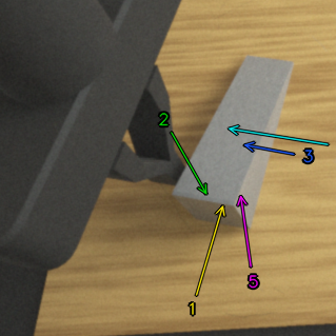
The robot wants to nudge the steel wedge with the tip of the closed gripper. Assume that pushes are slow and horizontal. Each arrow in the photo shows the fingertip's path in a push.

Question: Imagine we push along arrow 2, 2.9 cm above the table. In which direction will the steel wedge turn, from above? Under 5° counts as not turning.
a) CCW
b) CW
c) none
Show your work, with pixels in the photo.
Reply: The push goes from (171, 132) to (206, 193).
In the photo, it goes mostly down.
The center of mass is at (236, 150). Projected to the push's height, it's at (231, 140).
The push's line passes left of the center of mass.
Pushing down, left of the center of mass, turns it counterclockwise.
Answer: a
